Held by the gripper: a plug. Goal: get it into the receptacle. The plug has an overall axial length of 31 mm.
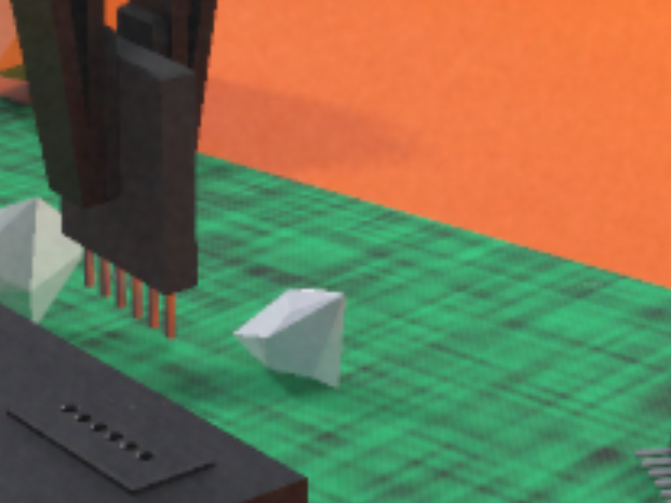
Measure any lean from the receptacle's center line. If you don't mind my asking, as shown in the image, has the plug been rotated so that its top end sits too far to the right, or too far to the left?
Its top end sits 2° too far to the right.
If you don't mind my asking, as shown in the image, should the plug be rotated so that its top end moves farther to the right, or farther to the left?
Its top end should move 2° farther to the left.
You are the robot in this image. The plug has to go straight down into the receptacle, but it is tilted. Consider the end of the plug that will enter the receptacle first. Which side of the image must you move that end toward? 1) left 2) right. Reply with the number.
2
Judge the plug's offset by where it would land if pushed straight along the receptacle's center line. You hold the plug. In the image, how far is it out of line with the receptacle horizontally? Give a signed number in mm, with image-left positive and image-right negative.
-3.8 mm
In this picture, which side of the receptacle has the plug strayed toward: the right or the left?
It has strayed toward the right.
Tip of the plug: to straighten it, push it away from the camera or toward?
Toward
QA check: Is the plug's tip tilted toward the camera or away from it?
The tip is tilted 3° away from the camera.
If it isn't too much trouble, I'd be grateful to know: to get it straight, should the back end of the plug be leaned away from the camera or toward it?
Away
